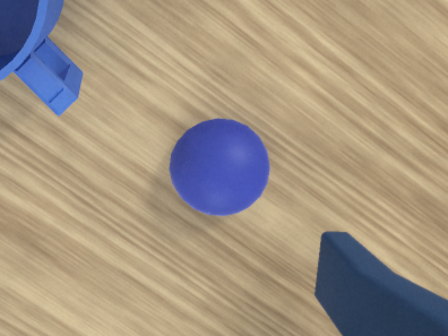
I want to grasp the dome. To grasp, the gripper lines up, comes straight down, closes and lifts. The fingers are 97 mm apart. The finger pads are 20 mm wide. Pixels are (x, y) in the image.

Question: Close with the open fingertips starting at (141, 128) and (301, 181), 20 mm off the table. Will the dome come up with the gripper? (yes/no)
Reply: no
